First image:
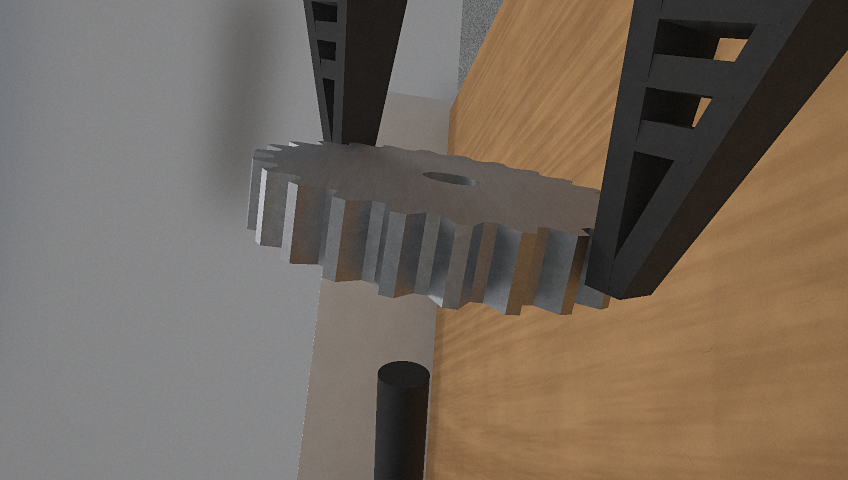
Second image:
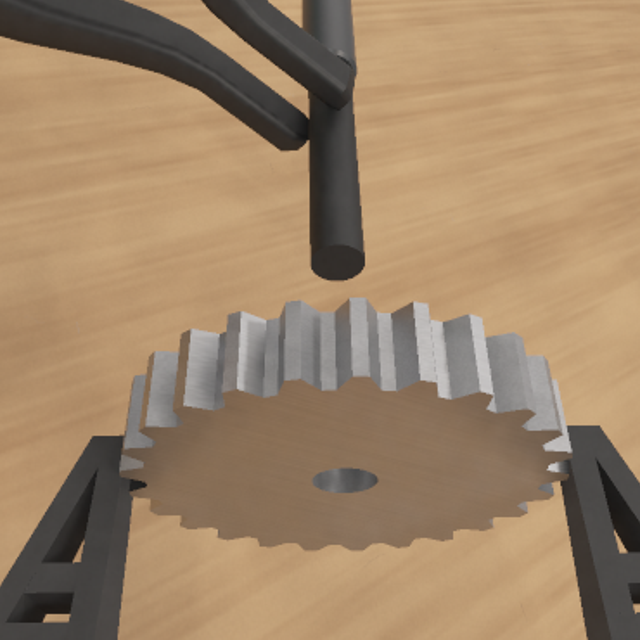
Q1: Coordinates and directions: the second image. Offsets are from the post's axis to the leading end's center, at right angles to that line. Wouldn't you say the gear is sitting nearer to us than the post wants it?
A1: No

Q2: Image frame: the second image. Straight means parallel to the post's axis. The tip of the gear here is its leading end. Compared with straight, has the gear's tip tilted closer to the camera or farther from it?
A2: Closer to the camera.
